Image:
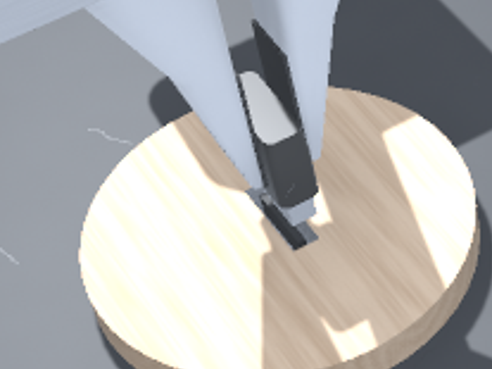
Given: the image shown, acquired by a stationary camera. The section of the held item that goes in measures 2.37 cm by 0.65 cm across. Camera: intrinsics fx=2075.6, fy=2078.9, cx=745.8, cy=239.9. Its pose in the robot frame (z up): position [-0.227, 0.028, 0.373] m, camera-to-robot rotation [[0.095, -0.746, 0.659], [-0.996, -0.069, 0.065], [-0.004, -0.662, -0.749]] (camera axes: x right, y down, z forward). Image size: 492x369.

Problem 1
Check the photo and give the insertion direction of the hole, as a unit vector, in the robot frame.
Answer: [0.00, 0.00, -1.00]

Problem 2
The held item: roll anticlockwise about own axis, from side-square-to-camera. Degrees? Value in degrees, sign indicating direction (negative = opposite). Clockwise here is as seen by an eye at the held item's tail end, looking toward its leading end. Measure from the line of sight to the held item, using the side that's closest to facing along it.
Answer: 18

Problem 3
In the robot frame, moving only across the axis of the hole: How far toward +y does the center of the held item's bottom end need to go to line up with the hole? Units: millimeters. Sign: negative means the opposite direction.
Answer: 1.0

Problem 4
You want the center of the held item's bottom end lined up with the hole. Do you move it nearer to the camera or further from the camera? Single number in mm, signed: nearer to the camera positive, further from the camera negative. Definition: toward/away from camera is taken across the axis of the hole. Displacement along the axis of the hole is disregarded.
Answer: 0.2

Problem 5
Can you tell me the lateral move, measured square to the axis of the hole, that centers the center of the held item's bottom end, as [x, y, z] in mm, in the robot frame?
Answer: [-0.6, 1.0, 0.0]

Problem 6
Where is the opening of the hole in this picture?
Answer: (281,214)

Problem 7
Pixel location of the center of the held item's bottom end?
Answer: (280,190)

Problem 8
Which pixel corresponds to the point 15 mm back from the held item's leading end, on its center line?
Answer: (269,145)

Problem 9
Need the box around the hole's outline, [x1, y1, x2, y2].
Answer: [244, 178, 319, 251]

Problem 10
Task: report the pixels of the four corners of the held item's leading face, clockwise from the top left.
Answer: (244,167), (269,155), (317,214), (292,227)

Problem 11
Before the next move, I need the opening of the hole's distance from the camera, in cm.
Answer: 50.3 cm

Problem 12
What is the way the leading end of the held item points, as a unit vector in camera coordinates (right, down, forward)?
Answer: [0.00, 0.66, 0.75]

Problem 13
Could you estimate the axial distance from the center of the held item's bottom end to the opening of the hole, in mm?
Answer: 7.7

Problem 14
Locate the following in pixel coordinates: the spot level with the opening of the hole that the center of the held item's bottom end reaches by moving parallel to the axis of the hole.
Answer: (286,212)
